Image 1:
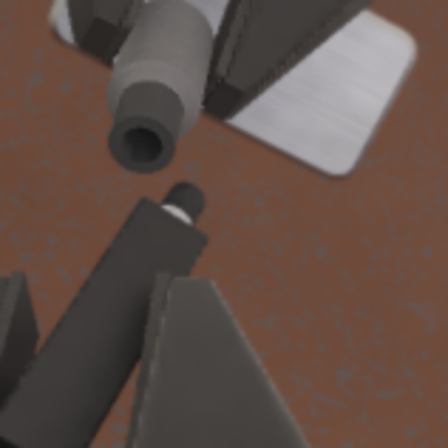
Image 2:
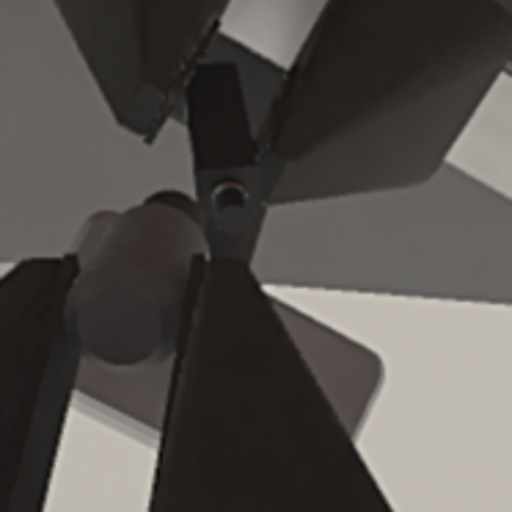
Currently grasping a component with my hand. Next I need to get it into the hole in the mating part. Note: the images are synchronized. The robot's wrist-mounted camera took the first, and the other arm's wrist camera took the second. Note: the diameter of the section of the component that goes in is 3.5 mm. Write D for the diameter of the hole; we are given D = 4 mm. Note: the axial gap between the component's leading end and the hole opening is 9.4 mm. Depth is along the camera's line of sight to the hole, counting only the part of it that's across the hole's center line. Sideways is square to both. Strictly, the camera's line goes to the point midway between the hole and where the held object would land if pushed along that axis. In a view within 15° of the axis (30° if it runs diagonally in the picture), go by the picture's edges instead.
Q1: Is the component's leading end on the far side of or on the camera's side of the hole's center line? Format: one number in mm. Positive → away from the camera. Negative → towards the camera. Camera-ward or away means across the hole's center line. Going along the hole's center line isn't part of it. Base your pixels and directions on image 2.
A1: 1

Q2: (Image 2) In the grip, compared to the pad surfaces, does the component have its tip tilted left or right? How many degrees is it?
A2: 15° right

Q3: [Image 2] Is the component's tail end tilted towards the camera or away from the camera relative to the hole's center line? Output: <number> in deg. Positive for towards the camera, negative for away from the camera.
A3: 5

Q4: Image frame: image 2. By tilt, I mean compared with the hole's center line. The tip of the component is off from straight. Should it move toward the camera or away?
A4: toward

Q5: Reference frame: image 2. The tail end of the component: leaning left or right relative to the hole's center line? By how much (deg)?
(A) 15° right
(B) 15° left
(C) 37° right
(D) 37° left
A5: B

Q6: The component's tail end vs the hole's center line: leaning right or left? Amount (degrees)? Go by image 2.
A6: 15° left

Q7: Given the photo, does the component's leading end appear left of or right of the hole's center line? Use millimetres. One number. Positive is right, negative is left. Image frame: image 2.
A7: 5

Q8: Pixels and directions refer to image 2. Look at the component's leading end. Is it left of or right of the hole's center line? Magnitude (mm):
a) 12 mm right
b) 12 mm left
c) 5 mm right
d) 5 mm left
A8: c
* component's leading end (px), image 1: [188, 196]
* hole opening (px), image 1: [141, 145]
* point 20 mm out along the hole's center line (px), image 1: [107, 271]
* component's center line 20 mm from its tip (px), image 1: [96, 345]
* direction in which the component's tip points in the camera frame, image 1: [0.25, -0.62, 0.75]
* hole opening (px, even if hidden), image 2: [171, 221]
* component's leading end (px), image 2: [233, 219]
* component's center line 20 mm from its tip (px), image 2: [218, 133]
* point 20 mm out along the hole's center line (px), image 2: [201, 159]
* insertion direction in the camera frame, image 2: [0.00, 0.38, -0.92]
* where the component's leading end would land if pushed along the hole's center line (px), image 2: [221, 252]
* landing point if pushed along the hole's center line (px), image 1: [199, 142]
